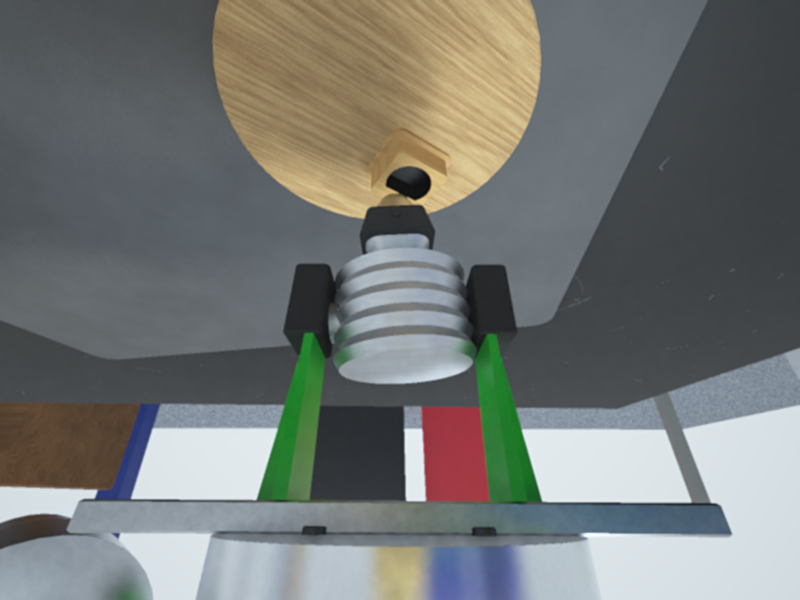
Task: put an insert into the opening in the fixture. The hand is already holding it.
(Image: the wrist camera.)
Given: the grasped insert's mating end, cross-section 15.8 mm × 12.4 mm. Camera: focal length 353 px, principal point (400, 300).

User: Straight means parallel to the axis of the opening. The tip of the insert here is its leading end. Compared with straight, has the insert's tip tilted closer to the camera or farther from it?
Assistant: Closer to the camera.
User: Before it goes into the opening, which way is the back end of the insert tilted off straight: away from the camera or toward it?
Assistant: The back end is tilted 4° away from the camera.
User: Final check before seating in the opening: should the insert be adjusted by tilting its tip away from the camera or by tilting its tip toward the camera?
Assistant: It should be adjusted by tilting its tip 4° away from the camera.
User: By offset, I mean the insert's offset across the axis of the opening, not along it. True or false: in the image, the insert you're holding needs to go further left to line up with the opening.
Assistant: False
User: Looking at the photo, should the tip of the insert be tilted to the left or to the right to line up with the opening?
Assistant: To the right.
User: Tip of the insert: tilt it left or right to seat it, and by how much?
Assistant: Right by 2°
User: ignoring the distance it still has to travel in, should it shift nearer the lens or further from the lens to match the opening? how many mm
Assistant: further from the lens, 3.8 mm
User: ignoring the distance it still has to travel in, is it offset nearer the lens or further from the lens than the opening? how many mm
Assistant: nearer the lens, 3.8 mm
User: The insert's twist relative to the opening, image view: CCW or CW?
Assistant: CCW
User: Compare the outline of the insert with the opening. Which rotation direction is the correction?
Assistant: Clockwise
